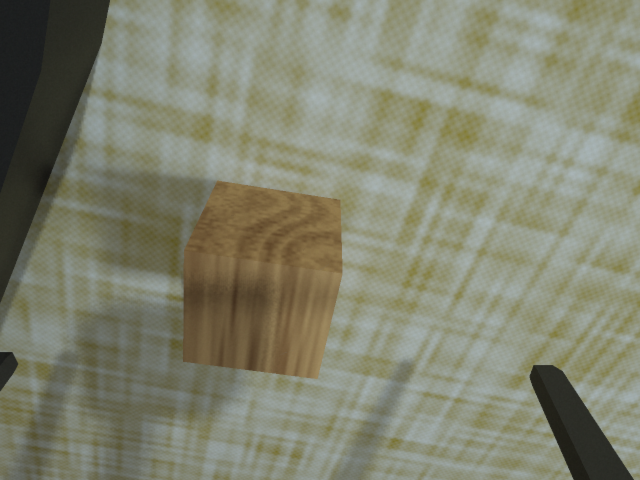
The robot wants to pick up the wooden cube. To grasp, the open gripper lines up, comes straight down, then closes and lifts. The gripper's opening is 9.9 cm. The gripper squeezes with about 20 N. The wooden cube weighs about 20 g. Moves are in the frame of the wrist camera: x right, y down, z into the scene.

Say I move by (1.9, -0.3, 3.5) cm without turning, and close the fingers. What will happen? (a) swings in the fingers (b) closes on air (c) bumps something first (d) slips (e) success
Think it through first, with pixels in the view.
Open fingertips: (171, 313) and (544, 322)
Their height above the table: 1.5 cm
Way in: clear.
The fingers overlap it by 1.7 cm from their tips.
They meet a corner or a slope.
That's too steep for friction to hold.
Answer: d
